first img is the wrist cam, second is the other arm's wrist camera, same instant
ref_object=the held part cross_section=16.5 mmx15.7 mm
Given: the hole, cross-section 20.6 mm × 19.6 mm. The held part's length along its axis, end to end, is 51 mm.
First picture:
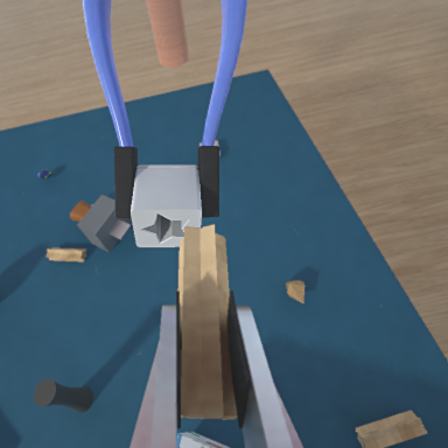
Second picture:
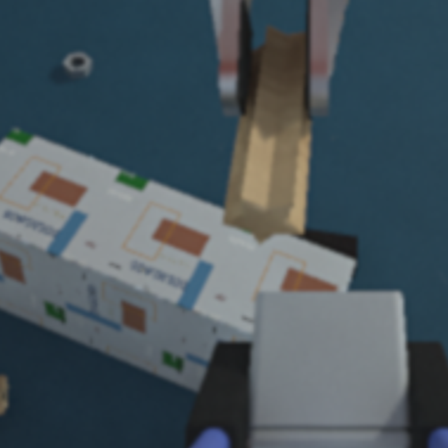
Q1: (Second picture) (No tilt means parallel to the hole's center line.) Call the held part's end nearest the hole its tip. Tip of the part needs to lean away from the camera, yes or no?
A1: Yes
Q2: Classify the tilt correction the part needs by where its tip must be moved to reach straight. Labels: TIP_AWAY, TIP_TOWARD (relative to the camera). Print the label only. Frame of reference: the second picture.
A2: TIP_AWAY
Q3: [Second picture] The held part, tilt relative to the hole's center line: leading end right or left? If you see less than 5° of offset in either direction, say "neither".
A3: neither
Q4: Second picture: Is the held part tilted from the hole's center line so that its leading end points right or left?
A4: Left
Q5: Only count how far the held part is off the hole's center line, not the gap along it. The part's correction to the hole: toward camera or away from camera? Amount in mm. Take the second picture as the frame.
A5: Away from camera, 15.0 mm.
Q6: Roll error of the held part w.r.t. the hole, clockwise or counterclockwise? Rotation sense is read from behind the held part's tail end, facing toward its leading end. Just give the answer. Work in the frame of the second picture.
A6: Counterclockwise
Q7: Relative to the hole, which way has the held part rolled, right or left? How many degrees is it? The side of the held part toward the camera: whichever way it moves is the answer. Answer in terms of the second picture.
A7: Right, 27°
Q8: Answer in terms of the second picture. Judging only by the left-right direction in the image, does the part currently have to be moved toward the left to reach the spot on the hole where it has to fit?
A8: No
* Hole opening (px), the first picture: (167, 229)
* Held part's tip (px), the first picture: (201, 233)
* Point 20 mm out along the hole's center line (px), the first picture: (166, 274)
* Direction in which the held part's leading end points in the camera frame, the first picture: [0.03, -0.78, 0.63]
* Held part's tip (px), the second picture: (263, 224)
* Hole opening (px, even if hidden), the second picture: (328, 318)
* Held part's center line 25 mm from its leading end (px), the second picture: (275, 127)
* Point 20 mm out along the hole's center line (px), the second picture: (328, 227)
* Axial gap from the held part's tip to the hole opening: 12.7 mm
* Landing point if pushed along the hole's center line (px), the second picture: (259, 286)
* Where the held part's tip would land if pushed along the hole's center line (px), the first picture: (199, 205)
